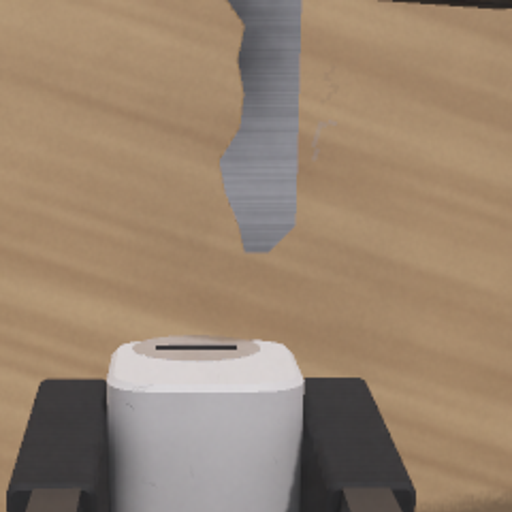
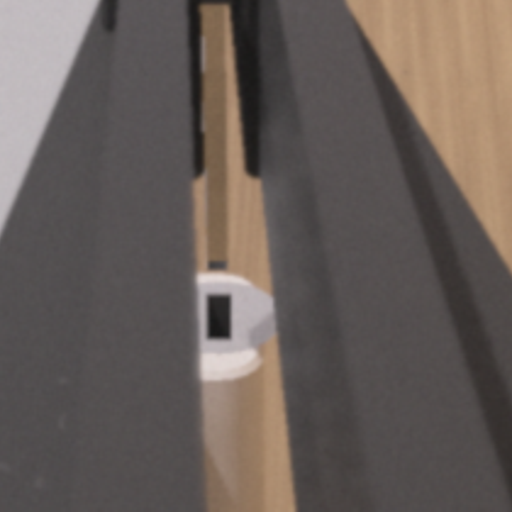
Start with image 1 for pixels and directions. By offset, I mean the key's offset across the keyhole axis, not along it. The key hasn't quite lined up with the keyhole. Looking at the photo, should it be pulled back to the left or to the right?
It should be pulled back to the left.

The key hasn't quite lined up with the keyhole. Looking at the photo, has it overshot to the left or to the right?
It has overshot to the right.

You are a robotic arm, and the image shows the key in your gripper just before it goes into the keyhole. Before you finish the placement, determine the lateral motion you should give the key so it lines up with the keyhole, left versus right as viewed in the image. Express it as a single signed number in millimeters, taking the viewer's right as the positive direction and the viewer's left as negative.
-6 mm
